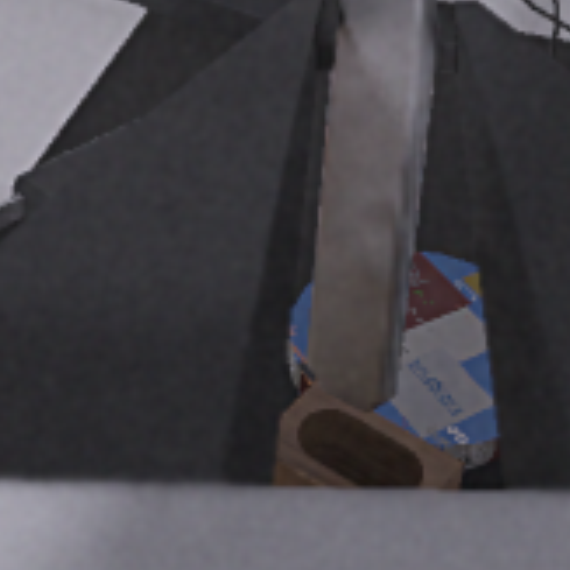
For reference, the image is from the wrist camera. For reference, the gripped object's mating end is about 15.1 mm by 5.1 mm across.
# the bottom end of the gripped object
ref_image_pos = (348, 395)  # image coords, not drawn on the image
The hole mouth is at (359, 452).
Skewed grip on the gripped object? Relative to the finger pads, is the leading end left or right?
Left

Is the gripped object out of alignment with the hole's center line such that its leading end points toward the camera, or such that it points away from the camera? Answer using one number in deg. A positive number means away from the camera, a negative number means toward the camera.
-1

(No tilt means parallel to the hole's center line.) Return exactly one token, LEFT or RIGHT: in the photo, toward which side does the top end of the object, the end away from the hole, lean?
LEFT

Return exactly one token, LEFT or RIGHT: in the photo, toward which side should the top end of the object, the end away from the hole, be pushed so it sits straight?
RIGHT

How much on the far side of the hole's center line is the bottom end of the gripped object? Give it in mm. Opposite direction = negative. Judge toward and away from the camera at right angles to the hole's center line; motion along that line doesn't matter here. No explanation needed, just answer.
1.4

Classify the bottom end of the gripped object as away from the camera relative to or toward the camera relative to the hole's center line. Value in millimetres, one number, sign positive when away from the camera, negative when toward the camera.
1.4

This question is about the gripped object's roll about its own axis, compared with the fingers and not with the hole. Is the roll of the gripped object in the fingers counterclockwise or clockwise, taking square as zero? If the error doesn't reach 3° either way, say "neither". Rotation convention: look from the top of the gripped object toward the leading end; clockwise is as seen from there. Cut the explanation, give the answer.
Clockwise
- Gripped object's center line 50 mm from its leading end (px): (378, 106)
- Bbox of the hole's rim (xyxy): [297, 409, 423, 499]
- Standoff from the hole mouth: 9.1 mm
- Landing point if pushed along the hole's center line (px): (341, 441)
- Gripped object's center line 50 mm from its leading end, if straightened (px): (391, 111)
